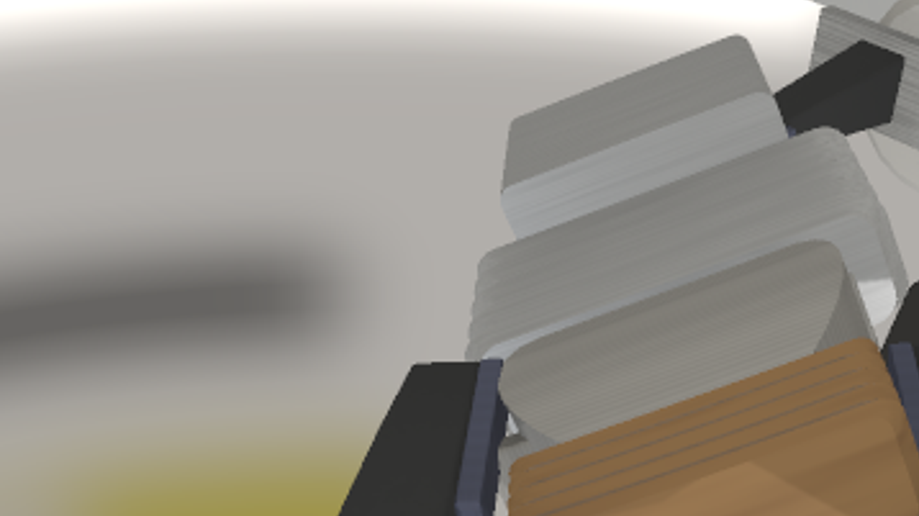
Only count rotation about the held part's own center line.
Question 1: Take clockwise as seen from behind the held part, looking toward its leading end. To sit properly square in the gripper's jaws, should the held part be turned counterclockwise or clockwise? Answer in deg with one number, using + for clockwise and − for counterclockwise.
18
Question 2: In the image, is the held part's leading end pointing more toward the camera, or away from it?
away
